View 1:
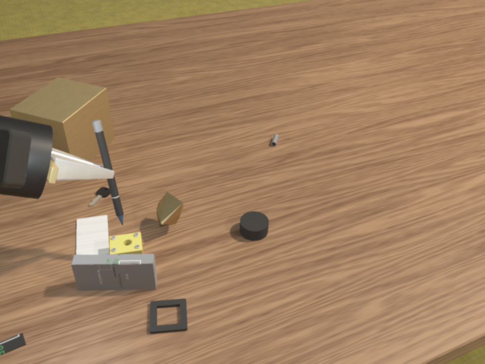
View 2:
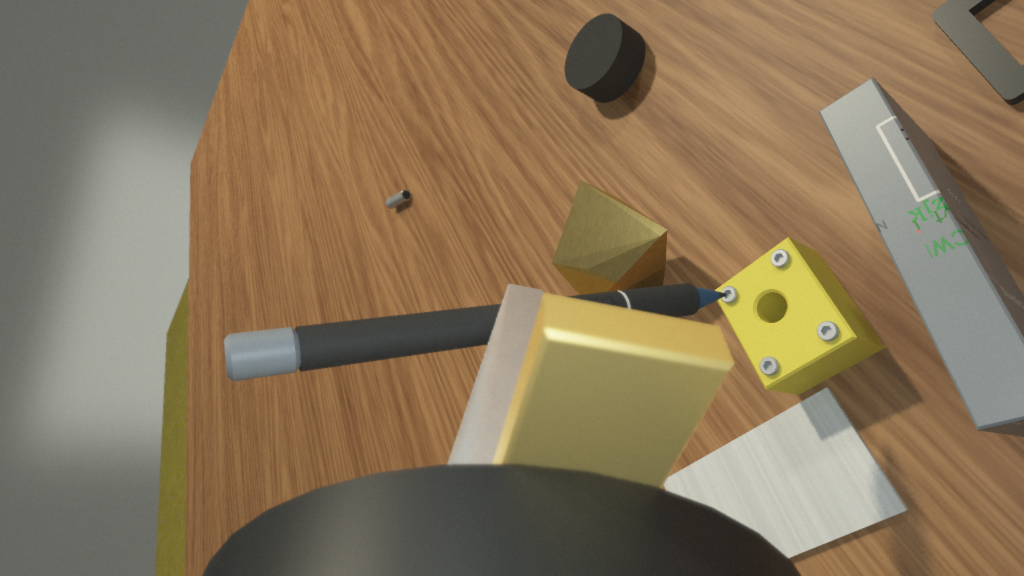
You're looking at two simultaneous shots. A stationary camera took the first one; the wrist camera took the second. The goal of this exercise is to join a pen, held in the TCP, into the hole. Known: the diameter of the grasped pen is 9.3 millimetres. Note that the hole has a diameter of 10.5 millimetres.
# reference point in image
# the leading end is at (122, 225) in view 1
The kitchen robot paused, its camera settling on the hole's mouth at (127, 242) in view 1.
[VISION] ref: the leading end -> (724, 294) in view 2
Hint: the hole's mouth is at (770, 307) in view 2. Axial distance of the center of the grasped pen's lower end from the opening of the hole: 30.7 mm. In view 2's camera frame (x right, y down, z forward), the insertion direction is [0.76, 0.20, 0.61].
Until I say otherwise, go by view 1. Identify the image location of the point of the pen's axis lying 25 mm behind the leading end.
(118, 206)
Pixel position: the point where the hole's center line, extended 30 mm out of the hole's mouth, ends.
(124, 225)
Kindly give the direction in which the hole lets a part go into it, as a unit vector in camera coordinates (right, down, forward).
[-0.03, 0.78, 0.63]
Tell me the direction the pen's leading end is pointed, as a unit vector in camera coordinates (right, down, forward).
[0.14, 0.92, 0.36]
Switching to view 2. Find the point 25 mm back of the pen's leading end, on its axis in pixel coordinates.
(659, 302)
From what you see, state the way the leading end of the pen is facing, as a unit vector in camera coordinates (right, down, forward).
[0.89, -0.08, 0.45]
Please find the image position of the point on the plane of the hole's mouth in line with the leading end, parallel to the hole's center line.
(775, 311)
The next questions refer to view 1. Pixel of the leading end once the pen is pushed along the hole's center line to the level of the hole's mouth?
(125, 242)
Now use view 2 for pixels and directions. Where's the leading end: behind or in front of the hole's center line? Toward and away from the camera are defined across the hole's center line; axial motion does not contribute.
In front
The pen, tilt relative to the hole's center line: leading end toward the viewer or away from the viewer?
Toward
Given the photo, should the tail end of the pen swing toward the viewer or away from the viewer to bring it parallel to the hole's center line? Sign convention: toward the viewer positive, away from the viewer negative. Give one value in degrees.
8
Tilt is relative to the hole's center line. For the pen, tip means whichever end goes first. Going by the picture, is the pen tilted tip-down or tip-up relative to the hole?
tip-up
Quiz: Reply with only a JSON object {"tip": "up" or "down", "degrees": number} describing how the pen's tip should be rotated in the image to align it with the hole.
{"tip": "down", "degrees": 19}
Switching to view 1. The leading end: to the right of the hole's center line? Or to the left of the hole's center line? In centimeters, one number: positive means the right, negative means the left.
-0.2
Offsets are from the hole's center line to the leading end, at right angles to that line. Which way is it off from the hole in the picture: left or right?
Left
